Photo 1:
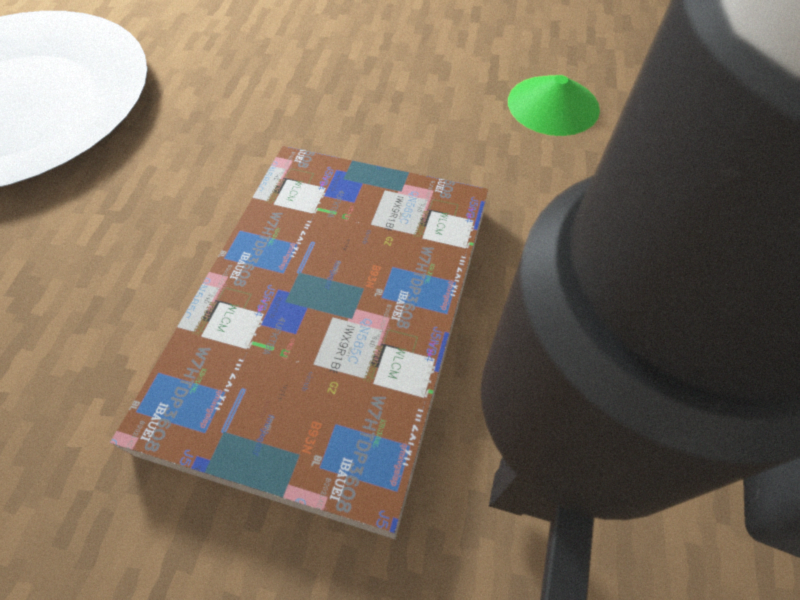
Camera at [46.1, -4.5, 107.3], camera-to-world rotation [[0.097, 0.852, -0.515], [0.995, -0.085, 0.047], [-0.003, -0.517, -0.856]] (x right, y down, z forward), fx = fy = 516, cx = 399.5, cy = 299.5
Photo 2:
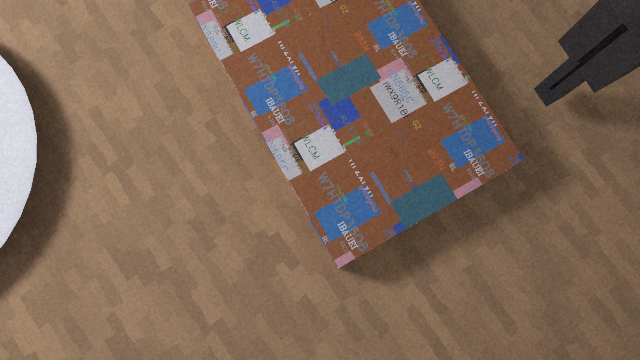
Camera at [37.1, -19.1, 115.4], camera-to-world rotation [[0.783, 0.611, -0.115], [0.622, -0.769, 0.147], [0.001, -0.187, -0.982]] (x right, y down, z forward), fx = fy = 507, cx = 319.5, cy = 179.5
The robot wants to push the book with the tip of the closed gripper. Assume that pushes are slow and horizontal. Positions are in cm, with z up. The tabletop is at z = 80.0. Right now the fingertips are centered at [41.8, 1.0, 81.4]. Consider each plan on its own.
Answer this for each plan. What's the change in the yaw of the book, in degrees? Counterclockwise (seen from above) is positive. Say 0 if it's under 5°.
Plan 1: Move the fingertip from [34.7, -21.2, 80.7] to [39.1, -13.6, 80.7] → 18
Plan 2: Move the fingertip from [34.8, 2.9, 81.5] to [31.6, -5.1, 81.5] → 0
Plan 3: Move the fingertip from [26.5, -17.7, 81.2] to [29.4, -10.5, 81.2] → 0
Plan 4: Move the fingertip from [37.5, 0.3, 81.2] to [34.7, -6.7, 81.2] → -16
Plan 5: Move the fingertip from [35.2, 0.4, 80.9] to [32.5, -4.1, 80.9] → 0
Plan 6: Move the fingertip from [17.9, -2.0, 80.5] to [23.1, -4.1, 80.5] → 0
